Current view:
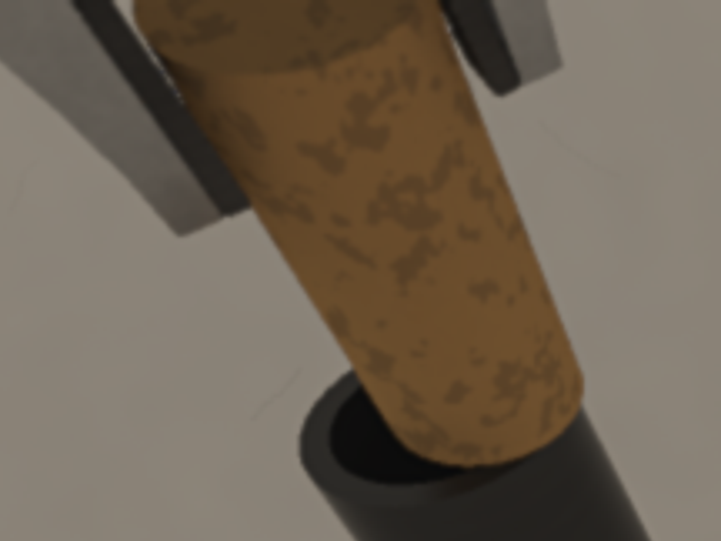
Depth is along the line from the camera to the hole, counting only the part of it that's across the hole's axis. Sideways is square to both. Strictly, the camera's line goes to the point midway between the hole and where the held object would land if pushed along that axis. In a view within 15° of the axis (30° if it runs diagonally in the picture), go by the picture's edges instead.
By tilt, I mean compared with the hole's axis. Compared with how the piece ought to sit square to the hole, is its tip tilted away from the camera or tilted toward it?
Away from the camera
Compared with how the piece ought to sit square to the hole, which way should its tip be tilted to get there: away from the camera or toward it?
Toward it
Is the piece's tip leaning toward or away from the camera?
It's leaning away from the camera.
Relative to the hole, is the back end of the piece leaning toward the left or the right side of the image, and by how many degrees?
Toward the right side, 2 degrees
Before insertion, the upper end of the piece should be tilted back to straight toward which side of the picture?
Left
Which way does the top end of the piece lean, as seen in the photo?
Right
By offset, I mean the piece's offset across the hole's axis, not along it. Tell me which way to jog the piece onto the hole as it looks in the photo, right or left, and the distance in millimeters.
Left, 5 millimeters
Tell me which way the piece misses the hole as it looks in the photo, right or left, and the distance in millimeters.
Right, 5 millimeters
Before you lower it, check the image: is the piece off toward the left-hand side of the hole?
No
